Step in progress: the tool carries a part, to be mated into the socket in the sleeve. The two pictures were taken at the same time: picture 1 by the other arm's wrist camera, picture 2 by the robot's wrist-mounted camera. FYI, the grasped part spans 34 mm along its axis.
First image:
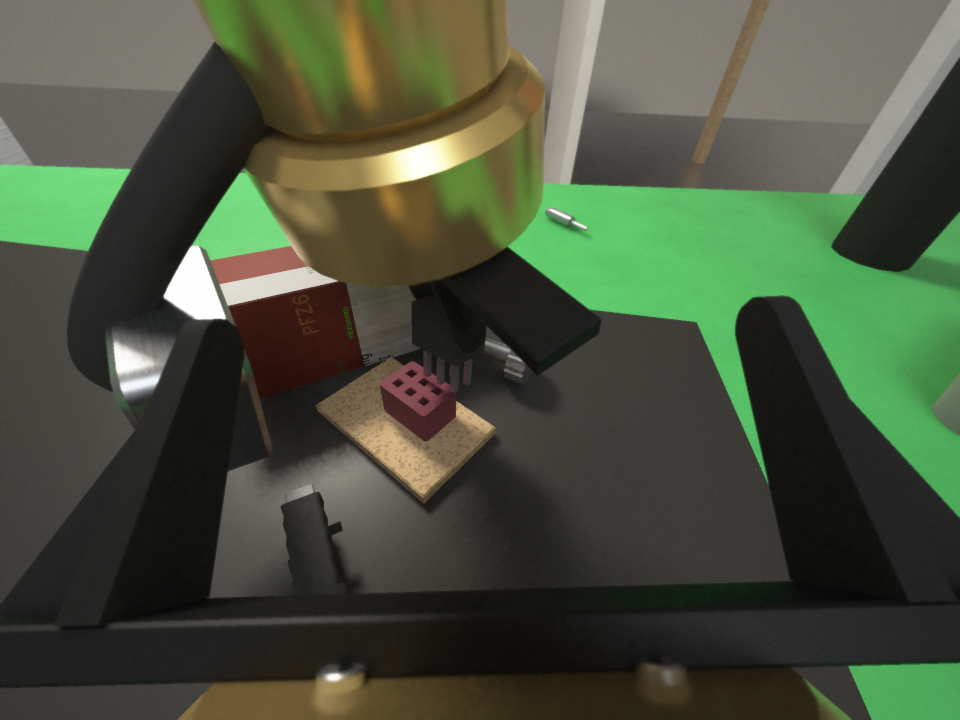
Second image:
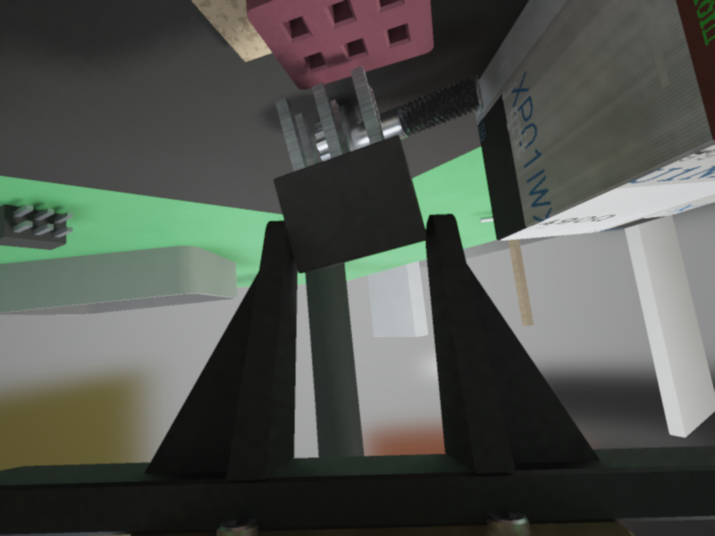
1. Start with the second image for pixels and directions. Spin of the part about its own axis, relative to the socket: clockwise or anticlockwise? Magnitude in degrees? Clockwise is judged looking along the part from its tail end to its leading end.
1.1 deg clockwise
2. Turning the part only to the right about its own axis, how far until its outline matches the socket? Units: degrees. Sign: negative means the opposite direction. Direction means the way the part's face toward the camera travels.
-1.1
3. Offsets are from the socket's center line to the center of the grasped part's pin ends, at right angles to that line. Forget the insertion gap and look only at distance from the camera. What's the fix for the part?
Move it toward the camera.
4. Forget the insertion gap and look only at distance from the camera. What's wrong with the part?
Too far from the camera.
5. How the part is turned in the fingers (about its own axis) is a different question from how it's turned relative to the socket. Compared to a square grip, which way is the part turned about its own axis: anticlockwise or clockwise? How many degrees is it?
12.7 deg anticlockwise
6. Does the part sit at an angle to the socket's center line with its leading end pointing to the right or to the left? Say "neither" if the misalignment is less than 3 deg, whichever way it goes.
left
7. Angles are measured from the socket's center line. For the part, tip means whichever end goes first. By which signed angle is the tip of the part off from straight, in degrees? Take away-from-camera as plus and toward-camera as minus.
-8.5°
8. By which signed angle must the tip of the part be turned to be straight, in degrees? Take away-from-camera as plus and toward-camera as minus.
+8.5°
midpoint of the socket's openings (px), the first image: (417, 386)
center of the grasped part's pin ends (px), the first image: (446, 379)
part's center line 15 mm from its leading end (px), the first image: (448, 349)
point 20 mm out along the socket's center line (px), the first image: (414, 352)
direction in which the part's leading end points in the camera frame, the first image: [-0.08, 0.85, 0.52]
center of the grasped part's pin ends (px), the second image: (325, 96)
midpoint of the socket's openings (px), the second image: (348, 33)
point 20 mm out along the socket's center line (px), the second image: (360, 140)
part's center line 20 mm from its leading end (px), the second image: (350, 189)
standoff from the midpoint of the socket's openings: 3.1 mm
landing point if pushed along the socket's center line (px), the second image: (324, 82)
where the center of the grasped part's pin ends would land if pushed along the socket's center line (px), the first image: (447, 384)
